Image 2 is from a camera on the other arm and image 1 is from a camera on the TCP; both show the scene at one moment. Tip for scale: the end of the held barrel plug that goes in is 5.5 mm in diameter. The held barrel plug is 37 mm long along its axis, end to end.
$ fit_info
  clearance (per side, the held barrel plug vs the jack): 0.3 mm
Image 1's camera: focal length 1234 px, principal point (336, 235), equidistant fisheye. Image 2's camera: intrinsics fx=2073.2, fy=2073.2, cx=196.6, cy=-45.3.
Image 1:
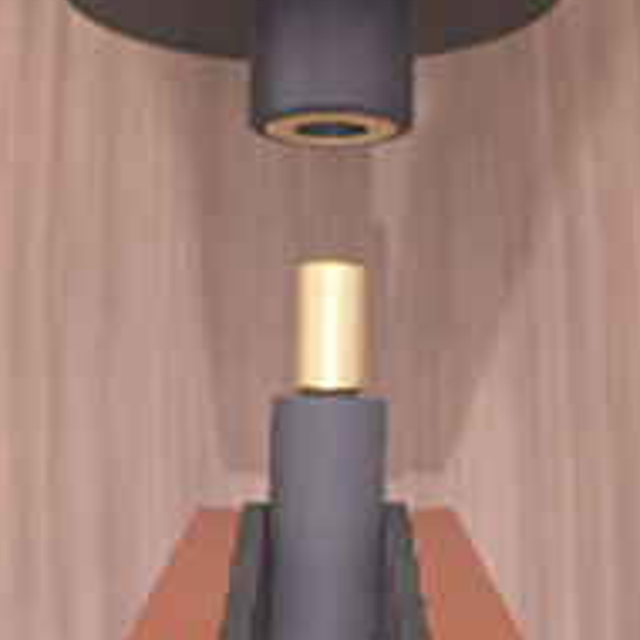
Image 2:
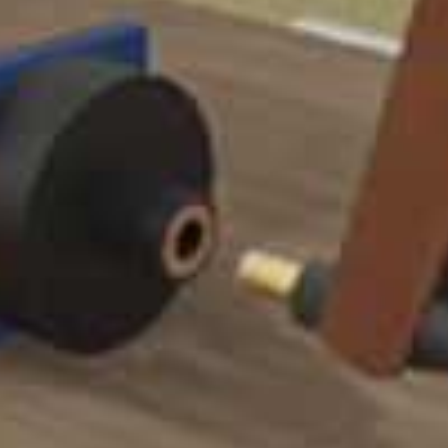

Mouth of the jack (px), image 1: (331, 129)
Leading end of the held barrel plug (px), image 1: (332, 258)
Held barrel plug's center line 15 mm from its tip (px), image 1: (327, 449)
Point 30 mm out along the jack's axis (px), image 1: (330, 512)
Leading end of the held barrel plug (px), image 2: (246, 268)
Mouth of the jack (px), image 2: (188, 239)
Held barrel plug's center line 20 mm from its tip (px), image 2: (365, 312)
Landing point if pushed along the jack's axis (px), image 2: (188, 247)
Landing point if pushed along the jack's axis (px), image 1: (332, 133)
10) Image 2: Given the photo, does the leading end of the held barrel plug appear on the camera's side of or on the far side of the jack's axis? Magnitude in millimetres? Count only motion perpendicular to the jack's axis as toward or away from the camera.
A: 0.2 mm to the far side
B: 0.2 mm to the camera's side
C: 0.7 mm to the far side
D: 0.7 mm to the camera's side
C
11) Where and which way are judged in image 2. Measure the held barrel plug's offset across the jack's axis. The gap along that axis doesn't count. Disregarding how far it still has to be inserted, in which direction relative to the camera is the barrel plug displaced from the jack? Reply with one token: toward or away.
away
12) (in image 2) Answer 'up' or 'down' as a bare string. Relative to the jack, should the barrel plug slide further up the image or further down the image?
up
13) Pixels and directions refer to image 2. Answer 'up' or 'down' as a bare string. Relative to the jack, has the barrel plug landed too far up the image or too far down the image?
down
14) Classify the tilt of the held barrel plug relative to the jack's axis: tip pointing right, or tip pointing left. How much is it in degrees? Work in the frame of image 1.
1 deg right
